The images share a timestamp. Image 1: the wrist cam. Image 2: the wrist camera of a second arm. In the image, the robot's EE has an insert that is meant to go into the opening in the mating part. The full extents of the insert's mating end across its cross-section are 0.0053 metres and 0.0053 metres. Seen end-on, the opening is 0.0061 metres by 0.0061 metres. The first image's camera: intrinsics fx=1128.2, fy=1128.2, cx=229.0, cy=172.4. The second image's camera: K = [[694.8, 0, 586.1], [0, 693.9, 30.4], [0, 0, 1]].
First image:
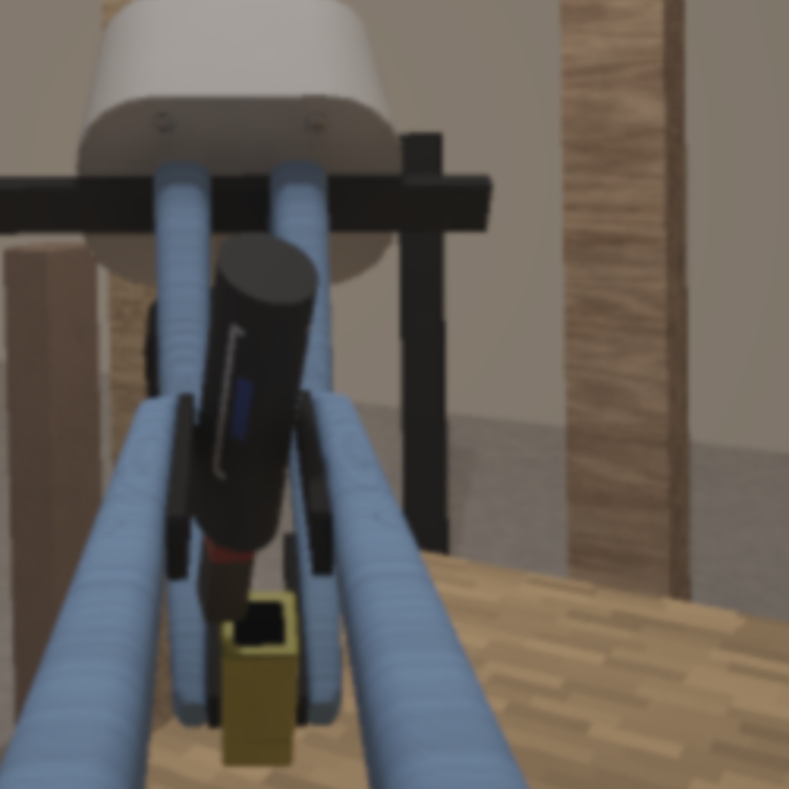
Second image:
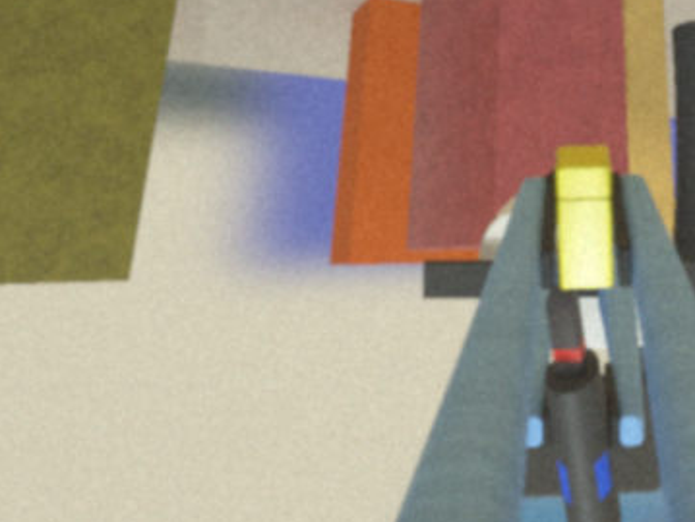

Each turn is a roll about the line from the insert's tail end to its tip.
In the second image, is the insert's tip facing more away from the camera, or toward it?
Toward
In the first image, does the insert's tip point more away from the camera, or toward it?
Away
